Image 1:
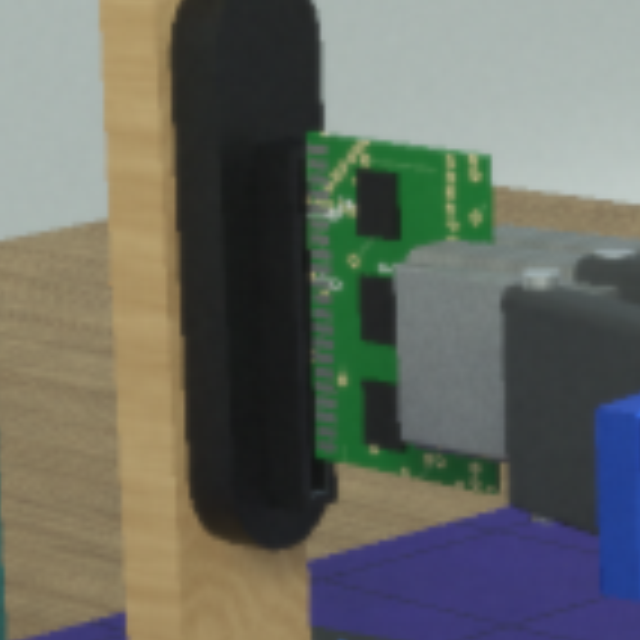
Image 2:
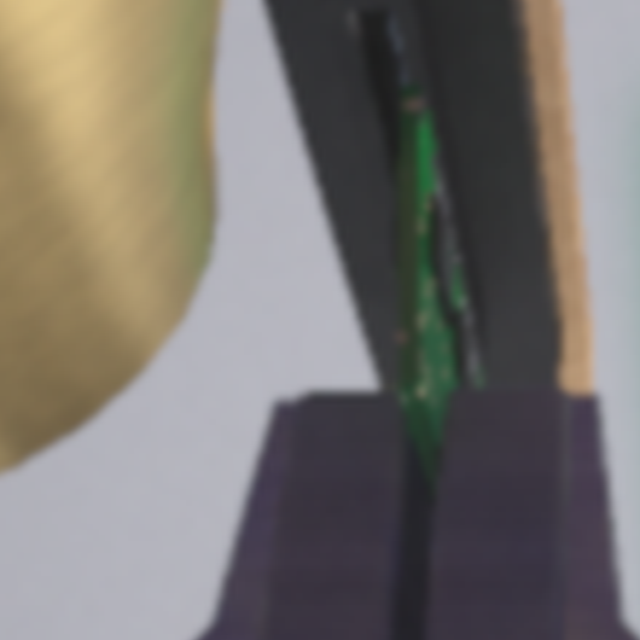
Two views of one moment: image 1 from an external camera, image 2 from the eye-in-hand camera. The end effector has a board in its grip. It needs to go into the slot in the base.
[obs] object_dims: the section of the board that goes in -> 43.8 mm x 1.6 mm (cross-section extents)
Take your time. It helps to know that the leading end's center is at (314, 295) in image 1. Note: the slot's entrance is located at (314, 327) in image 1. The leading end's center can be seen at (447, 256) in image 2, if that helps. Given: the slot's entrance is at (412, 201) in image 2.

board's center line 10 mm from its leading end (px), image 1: (368, 304)
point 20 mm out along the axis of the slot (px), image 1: (433, 343)
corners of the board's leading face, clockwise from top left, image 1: (305, 135), (313, 133), (324, 453), (315, 455)
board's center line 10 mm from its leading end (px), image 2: (449, 338)
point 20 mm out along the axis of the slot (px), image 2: (389, 372)
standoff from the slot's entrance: 2.6 mm
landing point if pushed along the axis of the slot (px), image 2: (449, 236)
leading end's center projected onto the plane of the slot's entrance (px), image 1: (299, 293)

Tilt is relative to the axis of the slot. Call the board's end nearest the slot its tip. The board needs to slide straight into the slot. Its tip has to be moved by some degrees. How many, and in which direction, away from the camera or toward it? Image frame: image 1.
6 degrees, toward the camera.

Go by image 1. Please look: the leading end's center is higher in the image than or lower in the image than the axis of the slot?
higher

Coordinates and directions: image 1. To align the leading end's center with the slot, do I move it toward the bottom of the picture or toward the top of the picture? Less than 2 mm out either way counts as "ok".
down

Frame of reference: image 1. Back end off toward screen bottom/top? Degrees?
Toward screen bottom, 2°

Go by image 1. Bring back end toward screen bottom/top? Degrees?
Toward screen top, 2°

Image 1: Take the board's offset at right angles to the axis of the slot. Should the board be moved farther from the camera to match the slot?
Yes

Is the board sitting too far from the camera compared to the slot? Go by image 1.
No

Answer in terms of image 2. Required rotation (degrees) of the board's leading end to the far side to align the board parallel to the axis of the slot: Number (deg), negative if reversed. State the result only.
-2

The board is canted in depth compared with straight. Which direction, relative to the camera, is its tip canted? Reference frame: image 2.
Away from the camera

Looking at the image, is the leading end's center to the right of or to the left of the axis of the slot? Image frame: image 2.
right

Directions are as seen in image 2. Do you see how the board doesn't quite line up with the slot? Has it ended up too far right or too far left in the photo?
It's ended up too far right.

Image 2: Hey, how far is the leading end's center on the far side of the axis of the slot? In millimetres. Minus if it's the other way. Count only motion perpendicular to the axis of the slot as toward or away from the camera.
4.3

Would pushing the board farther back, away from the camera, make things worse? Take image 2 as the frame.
Yes
